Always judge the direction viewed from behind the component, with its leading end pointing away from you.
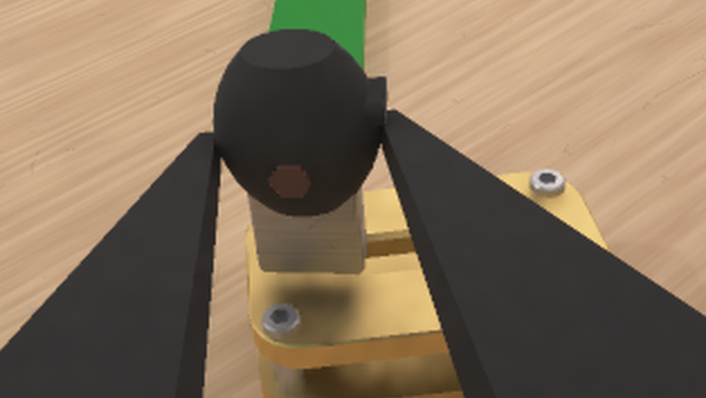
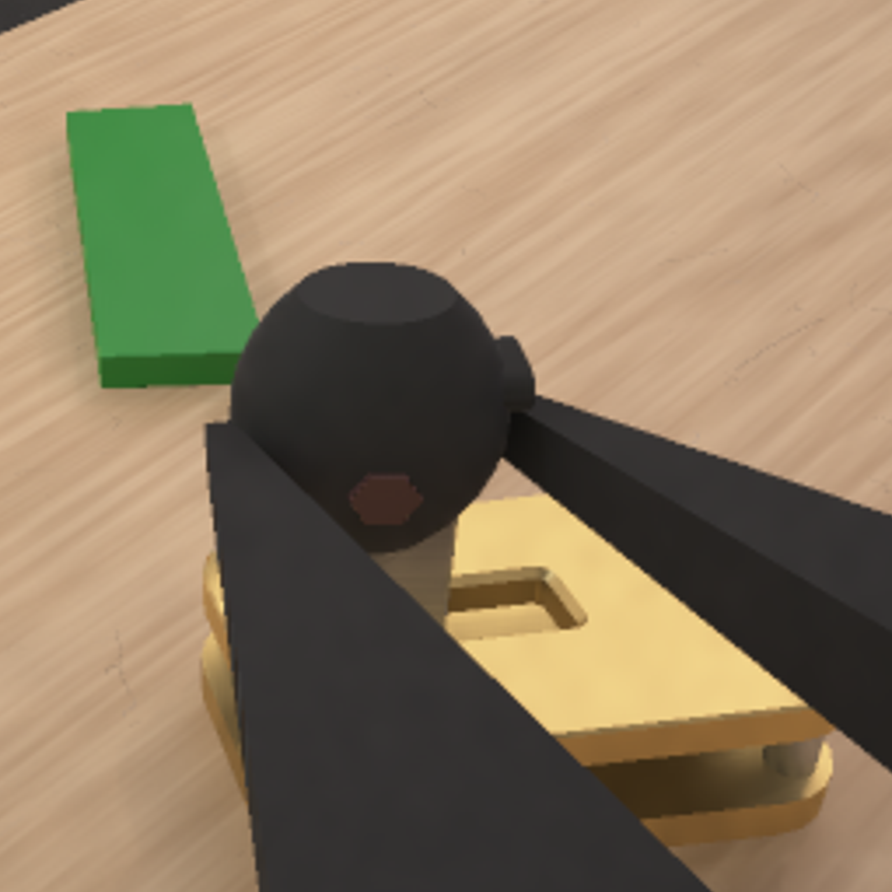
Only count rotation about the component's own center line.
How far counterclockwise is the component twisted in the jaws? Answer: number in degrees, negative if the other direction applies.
-11
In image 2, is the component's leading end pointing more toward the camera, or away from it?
Away
